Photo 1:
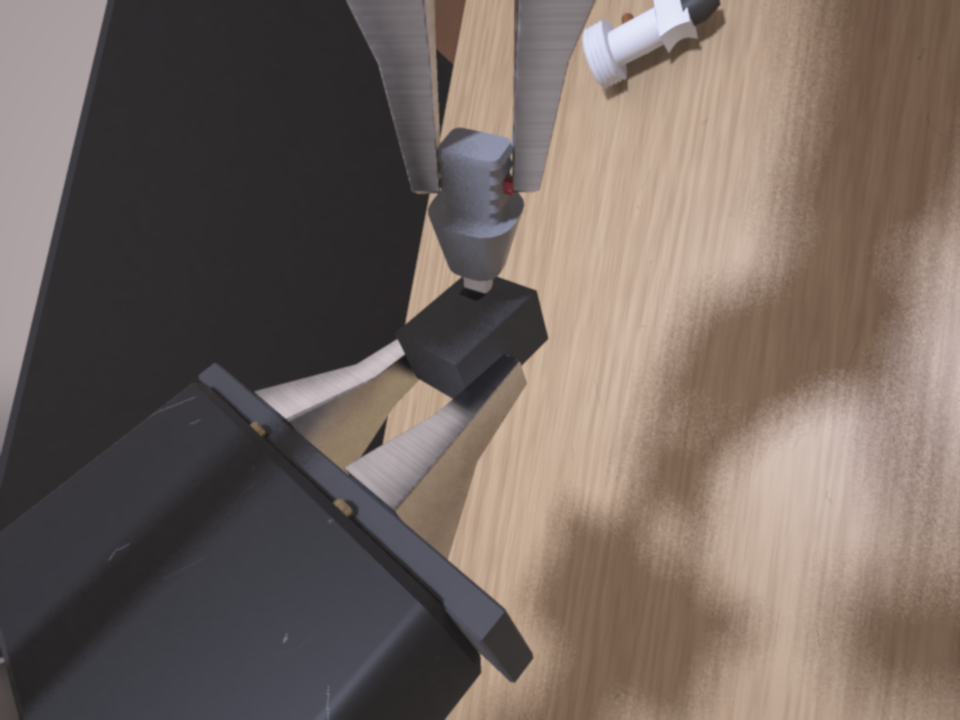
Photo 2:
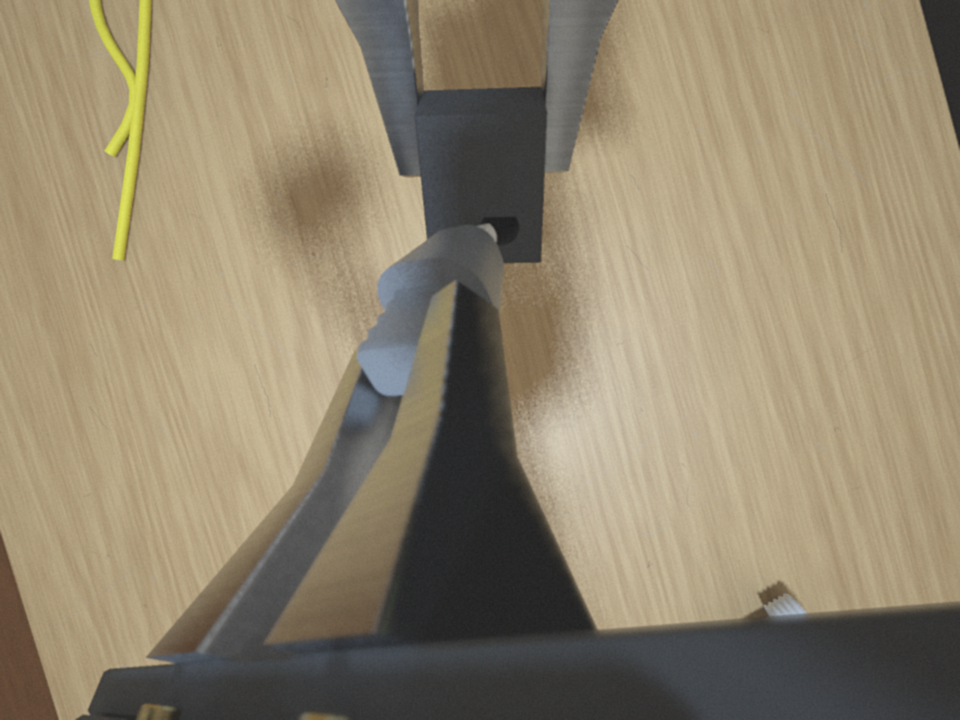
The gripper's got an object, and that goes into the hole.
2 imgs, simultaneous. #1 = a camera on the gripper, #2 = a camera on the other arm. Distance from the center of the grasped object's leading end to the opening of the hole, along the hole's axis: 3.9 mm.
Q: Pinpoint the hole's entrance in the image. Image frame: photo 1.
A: [473, 292]
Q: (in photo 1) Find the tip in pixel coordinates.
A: [478, 285]
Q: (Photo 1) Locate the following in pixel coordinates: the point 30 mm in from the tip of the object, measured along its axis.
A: [475, 172]
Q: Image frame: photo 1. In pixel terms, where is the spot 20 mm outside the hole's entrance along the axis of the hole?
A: [449, 221]
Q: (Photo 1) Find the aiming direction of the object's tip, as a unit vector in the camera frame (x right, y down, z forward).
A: [0.02, 0.61, 0.79]
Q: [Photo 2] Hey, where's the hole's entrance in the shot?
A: [499, 228]
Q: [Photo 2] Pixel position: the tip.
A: [479, 235]
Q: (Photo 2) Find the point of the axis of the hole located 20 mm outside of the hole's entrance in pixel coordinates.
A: [500, 286]
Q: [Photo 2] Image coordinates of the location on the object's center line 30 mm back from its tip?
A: [418, 343]
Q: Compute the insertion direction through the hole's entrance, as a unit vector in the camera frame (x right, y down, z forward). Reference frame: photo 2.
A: [0.03, -0.64, 0.77]
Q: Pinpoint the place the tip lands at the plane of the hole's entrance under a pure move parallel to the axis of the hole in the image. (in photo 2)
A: [479, 225]
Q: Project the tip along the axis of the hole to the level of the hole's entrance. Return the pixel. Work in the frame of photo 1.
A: [482, 298]
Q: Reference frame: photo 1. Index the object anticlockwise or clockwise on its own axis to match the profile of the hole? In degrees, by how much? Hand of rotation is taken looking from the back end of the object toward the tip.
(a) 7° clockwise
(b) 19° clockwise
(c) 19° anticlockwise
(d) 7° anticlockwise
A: b
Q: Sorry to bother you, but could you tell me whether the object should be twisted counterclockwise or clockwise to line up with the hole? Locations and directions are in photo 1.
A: Clockwise
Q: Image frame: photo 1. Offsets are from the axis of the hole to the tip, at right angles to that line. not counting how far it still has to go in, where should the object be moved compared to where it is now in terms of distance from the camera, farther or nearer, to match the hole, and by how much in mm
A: farther, 3 mm
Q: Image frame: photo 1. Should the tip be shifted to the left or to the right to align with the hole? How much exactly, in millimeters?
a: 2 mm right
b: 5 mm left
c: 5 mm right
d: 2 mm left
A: d
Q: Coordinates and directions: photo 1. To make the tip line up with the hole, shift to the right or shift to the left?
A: left
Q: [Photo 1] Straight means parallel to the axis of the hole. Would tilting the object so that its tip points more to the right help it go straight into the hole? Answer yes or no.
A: yes
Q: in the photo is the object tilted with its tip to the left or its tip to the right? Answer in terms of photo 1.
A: left
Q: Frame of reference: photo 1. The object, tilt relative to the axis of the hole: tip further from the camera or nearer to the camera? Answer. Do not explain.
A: further
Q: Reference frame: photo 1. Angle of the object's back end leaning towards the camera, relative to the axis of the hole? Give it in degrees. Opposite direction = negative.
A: 11
